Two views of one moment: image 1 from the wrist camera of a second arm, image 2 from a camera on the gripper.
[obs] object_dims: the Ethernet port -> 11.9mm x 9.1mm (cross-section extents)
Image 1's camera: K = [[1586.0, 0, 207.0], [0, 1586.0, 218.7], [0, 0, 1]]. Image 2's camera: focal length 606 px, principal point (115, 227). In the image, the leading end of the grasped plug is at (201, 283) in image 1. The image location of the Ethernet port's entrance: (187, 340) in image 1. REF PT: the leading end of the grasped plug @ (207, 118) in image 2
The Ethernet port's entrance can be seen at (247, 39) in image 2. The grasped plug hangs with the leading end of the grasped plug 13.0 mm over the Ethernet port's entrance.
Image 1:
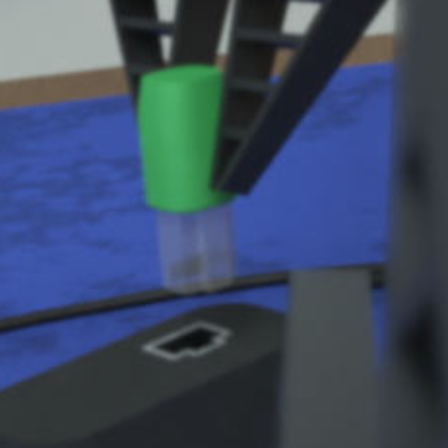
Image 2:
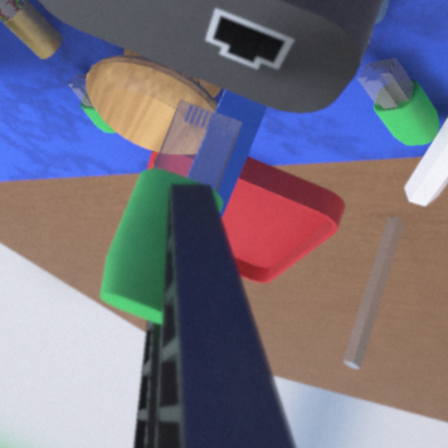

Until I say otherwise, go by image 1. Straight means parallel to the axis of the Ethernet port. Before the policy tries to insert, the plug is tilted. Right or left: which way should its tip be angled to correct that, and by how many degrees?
Right, 2 degrees

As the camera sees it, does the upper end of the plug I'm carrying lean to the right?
Yes

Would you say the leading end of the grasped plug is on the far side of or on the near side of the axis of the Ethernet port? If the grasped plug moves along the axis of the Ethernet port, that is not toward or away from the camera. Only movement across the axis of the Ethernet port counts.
near side

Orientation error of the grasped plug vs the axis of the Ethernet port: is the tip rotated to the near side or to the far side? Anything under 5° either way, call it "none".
none

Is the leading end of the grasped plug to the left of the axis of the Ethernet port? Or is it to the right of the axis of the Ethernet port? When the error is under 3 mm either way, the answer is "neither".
right

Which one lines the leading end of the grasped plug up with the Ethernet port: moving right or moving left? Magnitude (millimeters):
3.8 mm left
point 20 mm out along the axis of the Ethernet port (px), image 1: (172, 237)
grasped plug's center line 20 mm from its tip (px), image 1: (190, 173)
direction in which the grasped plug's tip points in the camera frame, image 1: [0.09, 0.96, 0.28]
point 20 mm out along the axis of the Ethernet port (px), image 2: (206, 133)
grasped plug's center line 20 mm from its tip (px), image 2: (171, 215)
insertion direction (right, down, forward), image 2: [0.40, -0.87, 0.29]
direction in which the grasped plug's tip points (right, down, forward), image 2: [0.36, -0.89, 0.29]
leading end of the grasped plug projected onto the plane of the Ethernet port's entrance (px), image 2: (232, 61)
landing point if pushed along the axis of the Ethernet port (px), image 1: (210, 351)
